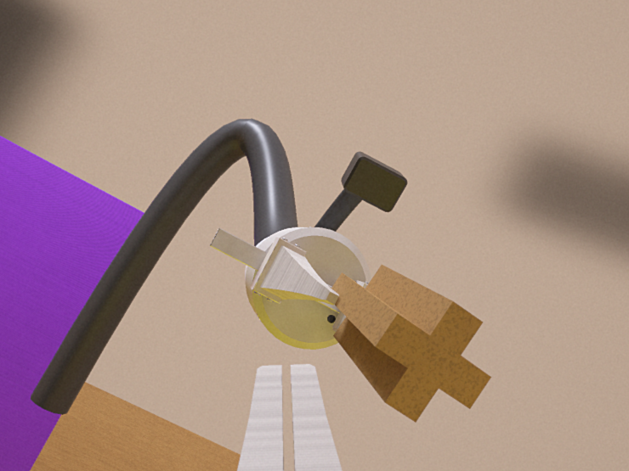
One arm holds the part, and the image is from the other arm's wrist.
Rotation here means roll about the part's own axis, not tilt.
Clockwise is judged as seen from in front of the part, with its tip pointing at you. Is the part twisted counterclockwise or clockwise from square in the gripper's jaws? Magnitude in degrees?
Clockwise, 6.1°
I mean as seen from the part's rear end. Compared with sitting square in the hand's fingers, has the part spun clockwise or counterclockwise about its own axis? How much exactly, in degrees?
Counterclockwise, 6.1°
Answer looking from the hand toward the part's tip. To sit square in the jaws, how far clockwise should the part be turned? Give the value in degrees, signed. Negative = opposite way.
6.1
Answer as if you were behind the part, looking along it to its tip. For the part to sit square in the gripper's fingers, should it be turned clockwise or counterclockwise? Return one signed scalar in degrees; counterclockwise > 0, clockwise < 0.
-6.1
